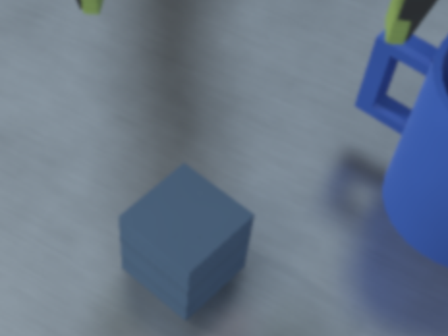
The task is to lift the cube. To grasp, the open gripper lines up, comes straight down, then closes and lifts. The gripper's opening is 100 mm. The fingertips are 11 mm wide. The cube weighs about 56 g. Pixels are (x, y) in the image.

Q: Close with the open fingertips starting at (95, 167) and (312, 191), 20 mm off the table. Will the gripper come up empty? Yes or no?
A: Yes
